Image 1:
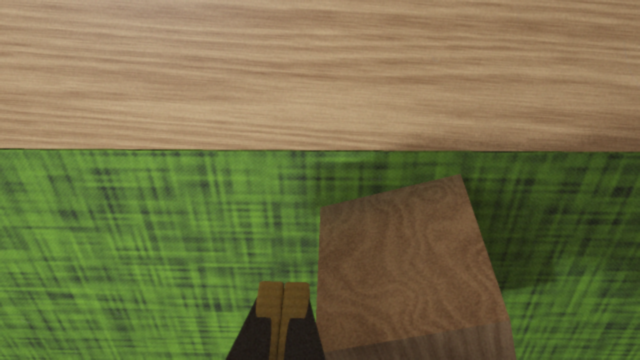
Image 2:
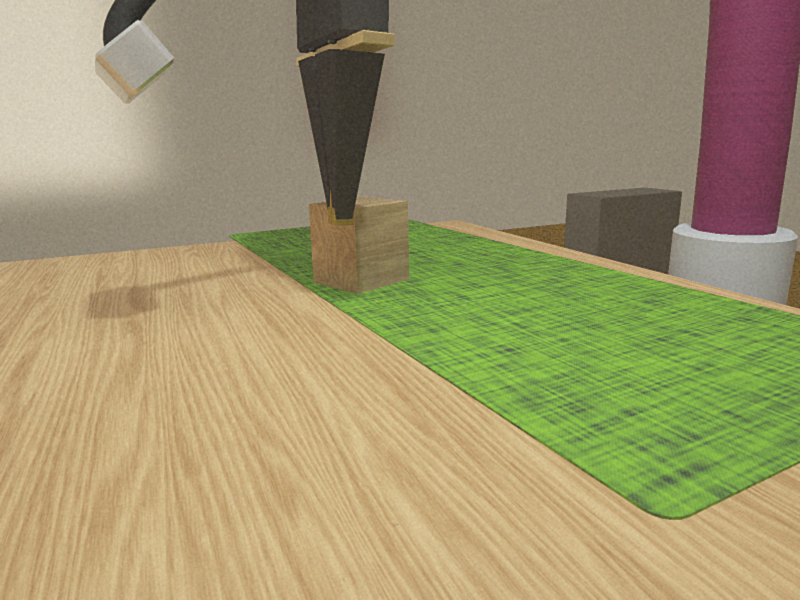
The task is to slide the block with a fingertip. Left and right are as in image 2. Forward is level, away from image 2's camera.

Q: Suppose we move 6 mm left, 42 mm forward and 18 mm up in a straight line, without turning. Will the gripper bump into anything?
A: Yes
